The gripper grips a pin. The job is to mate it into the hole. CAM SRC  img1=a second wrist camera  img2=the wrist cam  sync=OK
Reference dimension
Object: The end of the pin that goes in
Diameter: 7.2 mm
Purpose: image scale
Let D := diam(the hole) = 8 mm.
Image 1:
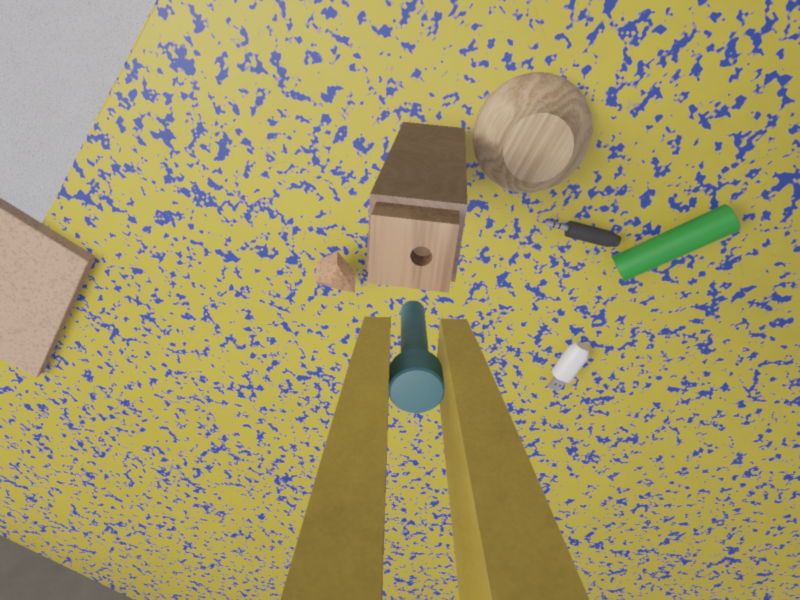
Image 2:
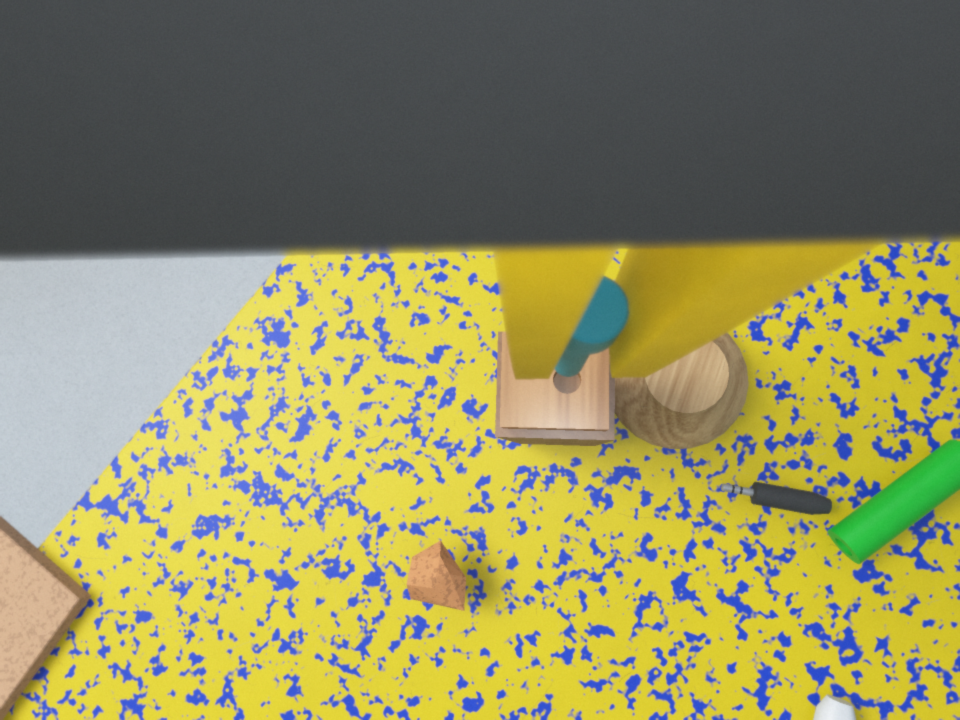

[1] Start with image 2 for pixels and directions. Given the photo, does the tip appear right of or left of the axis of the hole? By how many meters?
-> Left, 0.0001 m
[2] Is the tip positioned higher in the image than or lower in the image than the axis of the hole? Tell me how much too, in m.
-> Higher, 0.0001 m
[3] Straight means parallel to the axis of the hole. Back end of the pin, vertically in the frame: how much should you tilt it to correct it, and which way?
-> 6°, down
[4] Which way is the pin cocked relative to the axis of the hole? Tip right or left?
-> Left
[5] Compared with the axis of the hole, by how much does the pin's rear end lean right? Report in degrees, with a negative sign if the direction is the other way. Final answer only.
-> +6
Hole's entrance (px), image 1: (421, 256)
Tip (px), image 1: (412, 311)
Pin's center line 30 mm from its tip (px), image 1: (415, 369)
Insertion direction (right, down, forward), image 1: [0.11, -0.53, 0.84]
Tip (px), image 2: (568, 361)
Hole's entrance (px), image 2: (567, 379)
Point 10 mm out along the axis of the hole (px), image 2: (567, 375)
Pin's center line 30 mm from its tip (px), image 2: (585, 322)
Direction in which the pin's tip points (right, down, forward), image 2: [0.02, 0.25, 0.97]
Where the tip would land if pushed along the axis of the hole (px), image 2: (566, 379)
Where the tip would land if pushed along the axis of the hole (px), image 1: (421, 256)
